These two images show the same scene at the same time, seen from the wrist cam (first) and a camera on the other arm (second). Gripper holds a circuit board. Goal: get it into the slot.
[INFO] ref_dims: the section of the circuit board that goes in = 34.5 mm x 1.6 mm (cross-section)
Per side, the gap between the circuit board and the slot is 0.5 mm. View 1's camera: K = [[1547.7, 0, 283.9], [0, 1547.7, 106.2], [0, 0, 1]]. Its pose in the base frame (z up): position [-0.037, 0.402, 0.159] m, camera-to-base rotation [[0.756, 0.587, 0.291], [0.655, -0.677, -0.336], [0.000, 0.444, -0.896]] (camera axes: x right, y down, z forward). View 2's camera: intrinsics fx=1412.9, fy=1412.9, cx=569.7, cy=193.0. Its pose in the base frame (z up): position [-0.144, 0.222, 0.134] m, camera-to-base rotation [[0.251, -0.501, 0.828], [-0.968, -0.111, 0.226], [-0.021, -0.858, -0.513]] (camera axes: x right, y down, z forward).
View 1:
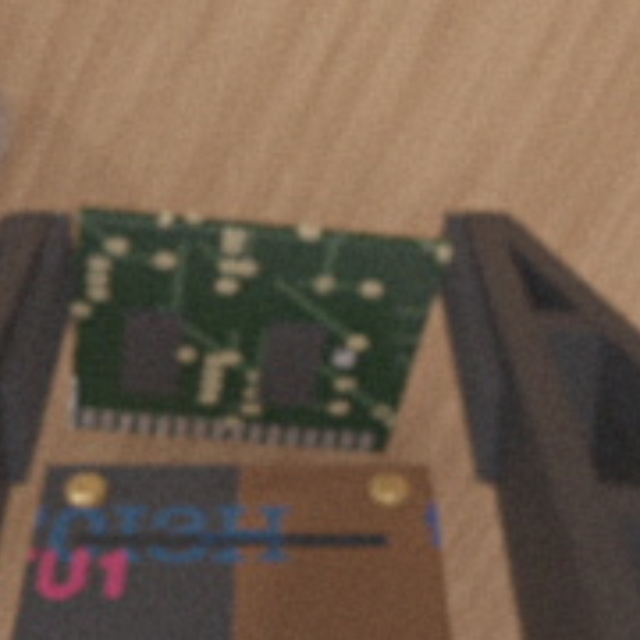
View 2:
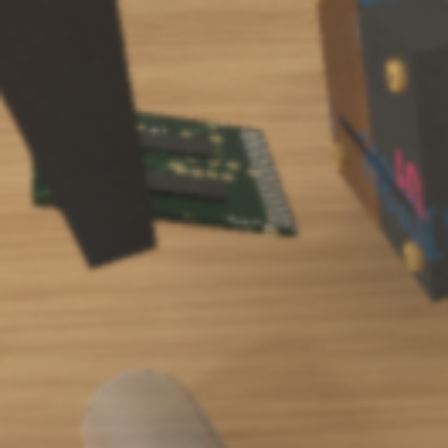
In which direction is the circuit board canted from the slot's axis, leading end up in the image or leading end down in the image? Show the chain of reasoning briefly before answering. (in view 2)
Leading end at [278, 180]
10 mm back along its center line: [214, 171]
If it were straight, that would be at [215, 196]
The difference has a component of 23.9 px up in the image
At about 6.53 px/mm, that's 23.9 / 6.53 = 3.7 mm
Its tail end leans asin(3.7 / 10) = 22° that way, so its leading end points down in the image
Final answer: Down
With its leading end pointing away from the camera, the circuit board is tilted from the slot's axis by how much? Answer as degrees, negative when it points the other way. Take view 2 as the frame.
4
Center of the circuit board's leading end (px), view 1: [228, 435]
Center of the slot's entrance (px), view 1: [231, 540]
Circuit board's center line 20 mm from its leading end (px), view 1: [247, 331]
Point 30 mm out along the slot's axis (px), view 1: [227, 321]
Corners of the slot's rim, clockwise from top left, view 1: [77, 532], [386, 532], [387, 548], [75, 548]
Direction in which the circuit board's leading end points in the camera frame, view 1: [-0.12, 0.67, 0.73]
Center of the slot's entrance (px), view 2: [374, 162]
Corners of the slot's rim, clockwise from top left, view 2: [338, 110], [413, 206], [414, 220], [340, 123]
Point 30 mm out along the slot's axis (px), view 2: [188, 208]
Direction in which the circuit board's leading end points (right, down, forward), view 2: [0.89, 0.13, 0.43]
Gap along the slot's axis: 15.7 mm
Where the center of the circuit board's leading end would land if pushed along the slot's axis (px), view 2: [373, 157]
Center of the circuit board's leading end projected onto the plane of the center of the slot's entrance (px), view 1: [230, 546]
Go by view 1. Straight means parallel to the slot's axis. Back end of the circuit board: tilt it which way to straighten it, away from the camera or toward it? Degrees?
Away from the camera, 21°
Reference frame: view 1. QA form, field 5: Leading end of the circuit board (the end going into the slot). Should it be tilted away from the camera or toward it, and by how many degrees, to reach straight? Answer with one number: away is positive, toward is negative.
-21°
